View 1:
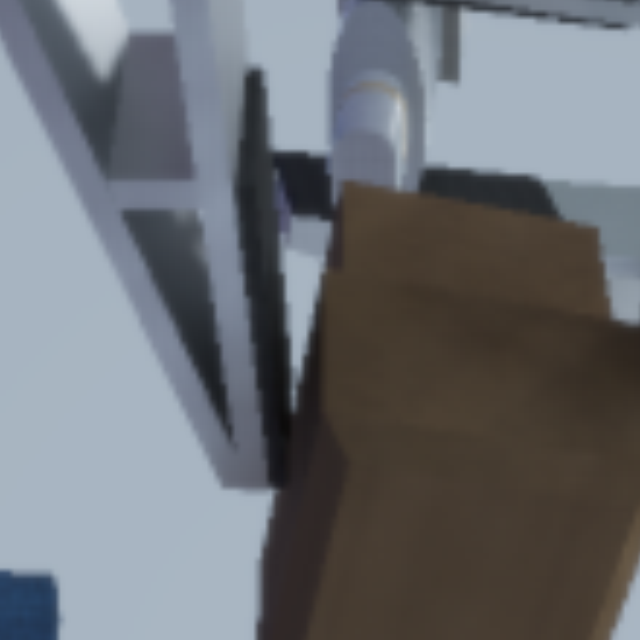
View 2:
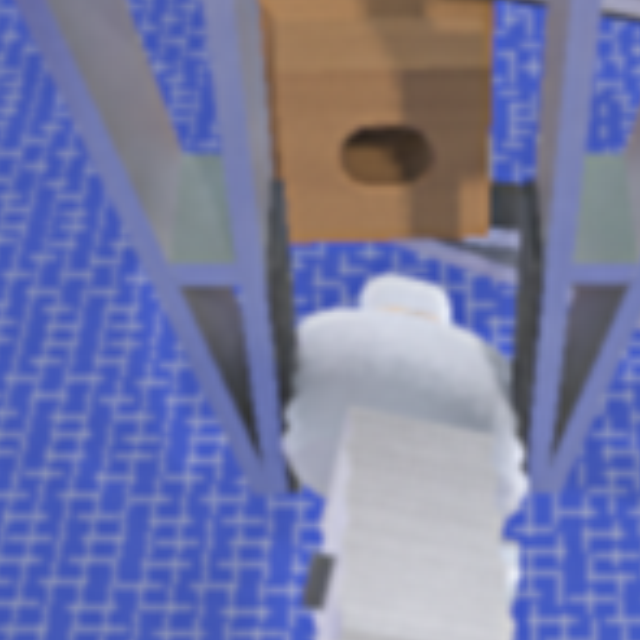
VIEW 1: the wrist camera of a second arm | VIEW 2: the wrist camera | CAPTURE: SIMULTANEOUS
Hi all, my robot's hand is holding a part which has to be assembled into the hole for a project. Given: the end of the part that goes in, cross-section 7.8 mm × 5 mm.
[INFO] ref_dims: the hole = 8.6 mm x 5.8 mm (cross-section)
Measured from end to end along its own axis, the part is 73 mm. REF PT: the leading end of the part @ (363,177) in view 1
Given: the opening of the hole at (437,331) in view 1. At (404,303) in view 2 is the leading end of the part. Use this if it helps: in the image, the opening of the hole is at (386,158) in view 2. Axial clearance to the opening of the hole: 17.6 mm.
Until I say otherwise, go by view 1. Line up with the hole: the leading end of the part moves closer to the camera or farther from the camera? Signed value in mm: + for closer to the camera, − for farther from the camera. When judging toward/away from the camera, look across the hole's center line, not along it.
-2
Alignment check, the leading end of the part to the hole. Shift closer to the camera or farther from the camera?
farther
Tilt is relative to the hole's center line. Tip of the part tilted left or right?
Left
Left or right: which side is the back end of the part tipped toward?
Right
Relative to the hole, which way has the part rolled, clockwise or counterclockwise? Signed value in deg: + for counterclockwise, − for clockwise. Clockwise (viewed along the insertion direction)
-13
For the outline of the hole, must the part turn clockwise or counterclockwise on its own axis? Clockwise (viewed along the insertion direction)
counterclockwise
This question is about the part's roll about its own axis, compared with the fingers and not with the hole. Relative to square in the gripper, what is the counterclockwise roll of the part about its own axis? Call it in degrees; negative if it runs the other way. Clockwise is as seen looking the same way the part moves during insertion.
-13
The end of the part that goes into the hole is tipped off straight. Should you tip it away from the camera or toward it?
away
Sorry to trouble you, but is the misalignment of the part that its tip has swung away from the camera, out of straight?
No
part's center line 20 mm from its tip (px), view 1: (387,71)
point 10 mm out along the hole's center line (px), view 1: (432,252)
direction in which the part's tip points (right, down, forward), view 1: [-0.06, 0.64, -0.77]
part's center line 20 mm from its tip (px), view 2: (405,409)
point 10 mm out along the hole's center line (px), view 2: (392,209)
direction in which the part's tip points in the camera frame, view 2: [-0.03, -0.61, 0.79]
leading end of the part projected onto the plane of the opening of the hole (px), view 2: (392,207)
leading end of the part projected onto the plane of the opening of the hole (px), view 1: (366,311)
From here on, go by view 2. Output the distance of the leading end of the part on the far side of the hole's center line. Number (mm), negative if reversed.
5
